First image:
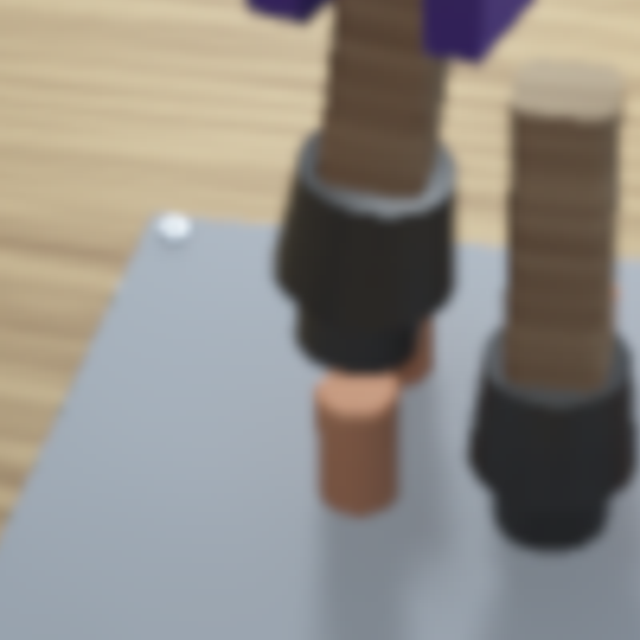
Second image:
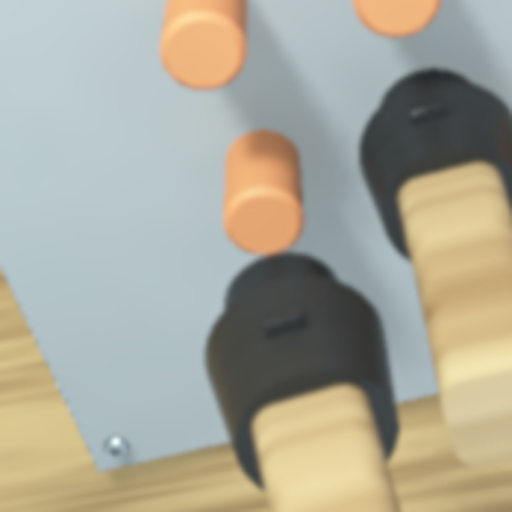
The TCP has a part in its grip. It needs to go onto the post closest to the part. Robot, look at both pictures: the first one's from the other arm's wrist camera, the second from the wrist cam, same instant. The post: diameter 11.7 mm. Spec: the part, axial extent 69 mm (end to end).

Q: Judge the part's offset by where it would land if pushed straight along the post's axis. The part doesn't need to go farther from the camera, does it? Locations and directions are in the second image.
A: No, it doesn't.

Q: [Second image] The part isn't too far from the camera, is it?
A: Yes, it is.

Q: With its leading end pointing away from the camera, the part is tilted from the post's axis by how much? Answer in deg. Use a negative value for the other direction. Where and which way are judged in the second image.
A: 1

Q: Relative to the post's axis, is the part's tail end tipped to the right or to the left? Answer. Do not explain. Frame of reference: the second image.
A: Right
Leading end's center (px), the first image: (356, 337)
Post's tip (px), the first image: (356, 390)
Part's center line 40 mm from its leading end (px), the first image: (387, 80)
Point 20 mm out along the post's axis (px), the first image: (353, 270)
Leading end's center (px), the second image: (283, 301)
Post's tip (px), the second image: (263, 224)
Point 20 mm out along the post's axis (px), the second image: (265, 307)
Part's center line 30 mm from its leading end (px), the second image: (320, 450)
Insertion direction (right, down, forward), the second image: [0.01, -0.48, 0.88]
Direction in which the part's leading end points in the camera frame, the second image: [-0.12, -0.47, 0.88]
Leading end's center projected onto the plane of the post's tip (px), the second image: (281, 249)
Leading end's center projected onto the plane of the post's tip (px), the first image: (358, 413)

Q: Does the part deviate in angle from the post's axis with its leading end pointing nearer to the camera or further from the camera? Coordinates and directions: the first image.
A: Further

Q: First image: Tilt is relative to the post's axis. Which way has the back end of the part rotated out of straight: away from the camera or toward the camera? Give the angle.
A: Toward the camera, 3°
